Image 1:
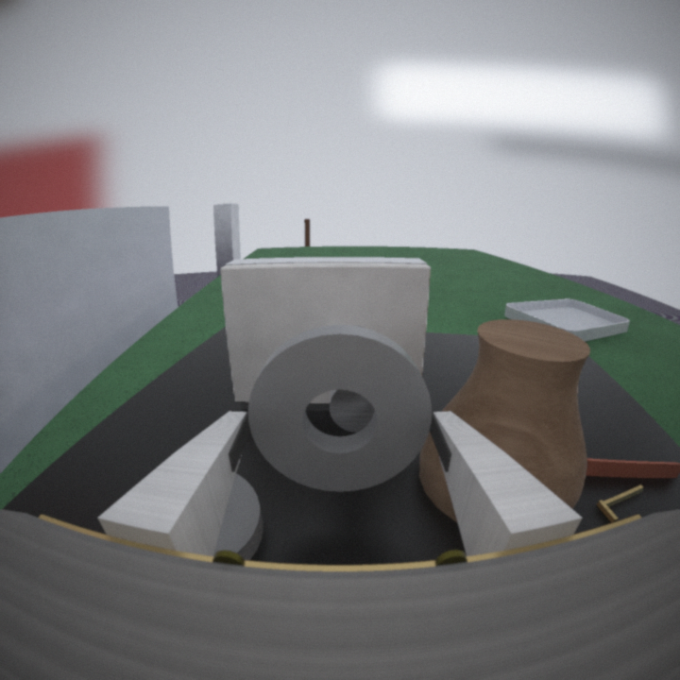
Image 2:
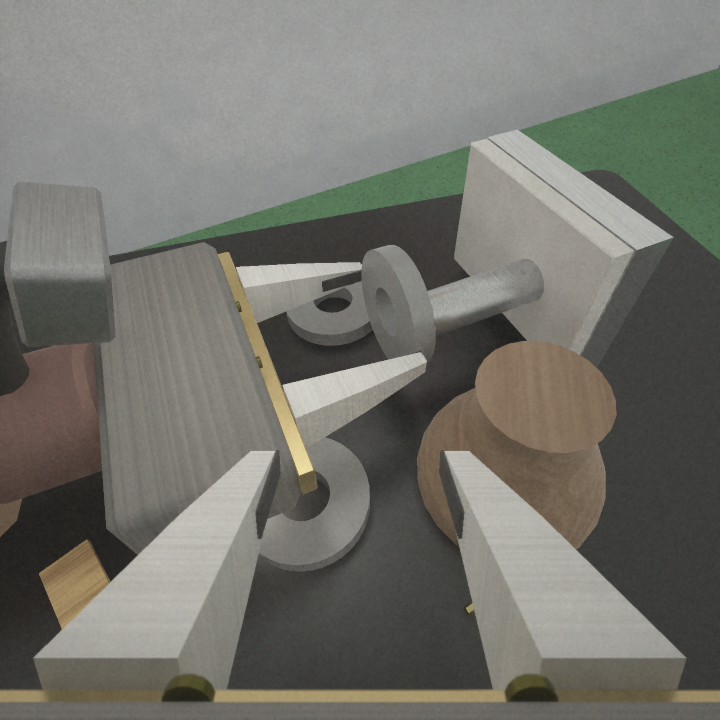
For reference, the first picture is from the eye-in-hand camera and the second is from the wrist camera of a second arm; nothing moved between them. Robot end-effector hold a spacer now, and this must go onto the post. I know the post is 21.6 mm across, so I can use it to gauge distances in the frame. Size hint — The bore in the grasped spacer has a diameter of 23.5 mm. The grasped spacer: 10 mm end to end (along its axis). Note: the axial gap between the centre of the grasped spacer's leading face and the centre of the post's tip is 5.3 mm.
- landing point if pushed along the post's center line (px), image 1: [340, 399]
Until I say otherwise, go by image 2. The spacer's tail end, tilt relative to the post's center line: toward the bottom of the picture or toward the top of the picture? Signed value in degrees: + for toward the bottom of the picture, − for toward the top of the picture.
-1
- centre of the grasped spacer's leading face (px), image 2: [404, 306]
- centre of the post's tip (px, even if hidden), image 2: [421, 317]
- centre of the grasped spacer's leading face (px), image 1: [340, 407]
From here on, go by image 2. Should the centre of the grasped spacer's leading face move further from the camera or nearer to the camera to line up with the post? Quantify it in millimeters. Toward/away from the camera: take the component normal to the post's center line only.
nearer, 2.2 mm
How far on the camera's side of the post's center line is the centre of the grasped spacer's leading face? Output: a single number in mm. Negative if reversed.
-2.2
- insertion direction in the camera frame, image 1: [0.00, -0.35, 0.94]
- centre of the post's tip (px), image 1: [359, 407]
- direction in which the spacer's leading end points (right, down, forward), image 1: [0.00, -0.32, 0.95]
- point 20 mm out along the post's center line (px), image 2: [382, 330]
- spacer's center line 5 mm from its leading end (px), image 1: [340, 415]
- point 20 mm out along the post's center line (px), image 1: [362, 441]
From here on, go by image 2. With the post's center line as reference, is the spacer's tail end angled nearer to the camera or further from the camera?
nearer
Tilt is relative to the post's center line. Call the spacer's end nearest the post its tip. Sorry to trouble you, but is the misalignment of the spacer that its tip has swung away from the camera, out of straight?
Yes
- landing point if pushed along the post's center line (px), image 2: [414, 302]
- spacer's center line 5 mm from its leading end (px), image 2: [395, 309]
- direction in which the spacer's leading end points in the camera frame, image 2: [0.92, -0.30, 0.25]
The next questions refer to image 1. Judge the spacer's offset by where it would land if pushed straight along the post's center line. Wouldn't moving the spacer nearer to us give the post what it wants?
No
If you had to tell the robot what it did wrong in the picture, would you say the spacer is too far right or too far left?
I'd say it's too far left.
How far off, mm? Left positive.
6.9 mm
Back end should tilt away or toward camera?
away
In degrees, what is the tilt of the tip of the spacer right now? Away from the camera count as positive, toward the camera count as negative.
+2°
